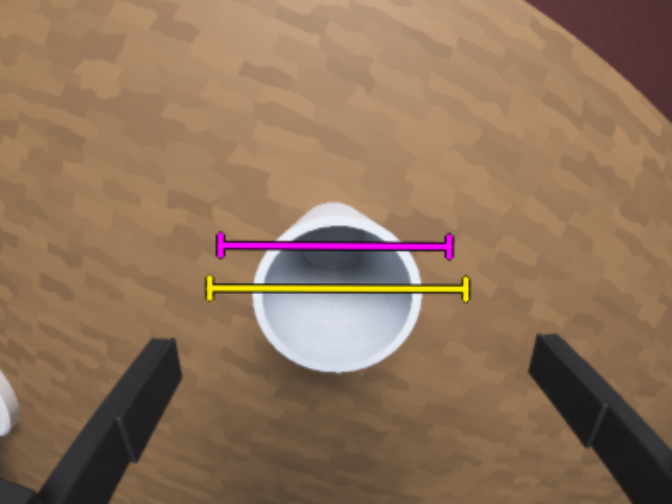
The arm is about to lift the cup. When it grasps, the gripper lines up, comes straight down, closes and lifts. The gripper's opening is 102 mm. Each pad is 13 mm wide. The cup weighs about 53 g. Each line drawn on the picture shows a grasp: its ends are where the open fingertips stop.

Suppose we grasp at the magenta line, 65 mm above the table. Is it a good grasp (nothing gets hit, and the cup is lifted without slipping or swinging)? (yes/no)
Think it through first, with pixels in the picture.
Open fingertips: (220, 245) and (449, 246)
Way in: clear.
The fingers overlap it by 29 mm from their tips.
Width at the pads: 61 mm
Once gripped, the pads press on it about 5° from head-on.
Weight: about 53 g
Center of mass: (334, 262), 14 mm horizontally from the middle of where it's gripped
The pads can hold that.
Answer: yes
